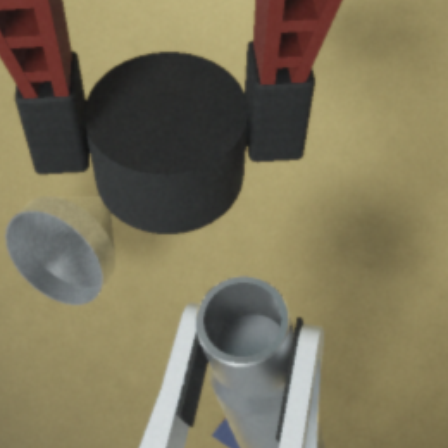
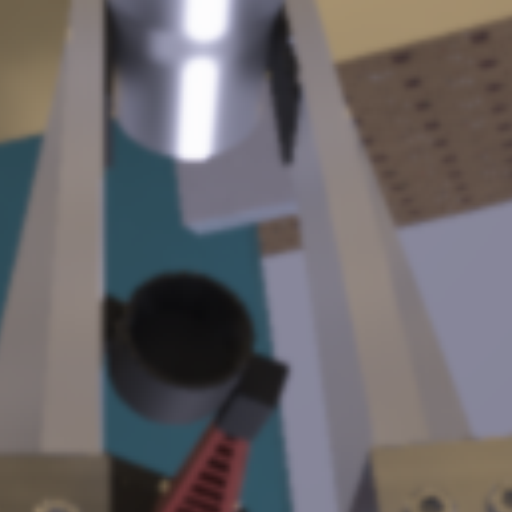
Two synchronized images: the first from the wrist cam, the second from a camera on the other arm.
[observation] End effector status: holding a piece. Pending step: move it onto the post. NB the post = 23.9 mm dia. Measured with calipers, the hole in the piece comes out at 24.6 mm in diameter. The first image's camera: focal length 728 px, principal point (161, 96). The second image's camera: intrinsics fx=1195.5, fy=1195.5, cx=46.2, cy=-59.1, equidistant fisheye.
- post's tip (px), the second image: (186, 102)
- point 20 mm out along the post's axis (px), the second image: (181, 180)
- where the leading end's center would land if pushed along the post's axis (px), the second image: (211, 111)
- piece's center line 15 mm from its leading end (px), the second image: (172, 361)
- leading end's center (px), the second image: (189, 328)
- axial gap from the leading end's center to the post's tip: 65 mm
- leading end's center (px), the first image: (169, 171)
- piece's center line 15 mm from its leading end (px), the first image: (166, 118)
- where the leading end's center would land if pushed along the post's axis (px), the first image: (225, 323)
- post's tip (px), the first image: (241, 318)
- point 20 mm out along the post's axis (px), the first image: (229, 280)

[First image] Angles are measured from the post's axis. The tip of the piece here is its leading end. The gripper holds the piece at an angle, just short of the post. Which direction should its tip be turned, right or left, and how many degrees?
Right, 10.2 degrees

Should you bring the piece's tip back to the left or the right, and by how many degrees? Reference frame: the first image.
The right, 10.2°
